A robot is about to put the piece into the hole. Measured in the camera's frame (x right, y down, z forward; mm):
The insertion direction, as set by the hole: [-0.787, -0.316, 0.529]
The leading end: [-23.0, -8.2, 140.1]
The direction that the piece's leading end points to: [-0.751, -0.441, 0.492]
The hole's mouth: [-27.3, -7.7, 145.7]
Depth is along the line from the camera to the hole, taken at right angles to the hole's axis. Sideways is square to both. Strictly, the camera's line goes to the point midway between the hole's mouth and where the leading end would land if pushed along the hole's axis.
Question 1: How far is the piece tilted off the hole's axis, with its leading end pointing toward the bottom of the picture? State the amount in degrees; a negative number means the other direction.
-7

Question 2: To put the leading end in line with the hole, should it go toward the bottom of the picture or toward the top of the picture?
down

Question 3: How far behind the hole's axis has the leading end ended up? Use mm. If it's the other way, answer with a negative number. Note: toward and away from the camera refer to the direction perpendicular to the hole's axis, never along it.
-2.8

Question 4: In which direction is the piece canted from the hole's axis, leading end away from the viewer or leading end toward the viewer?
toward
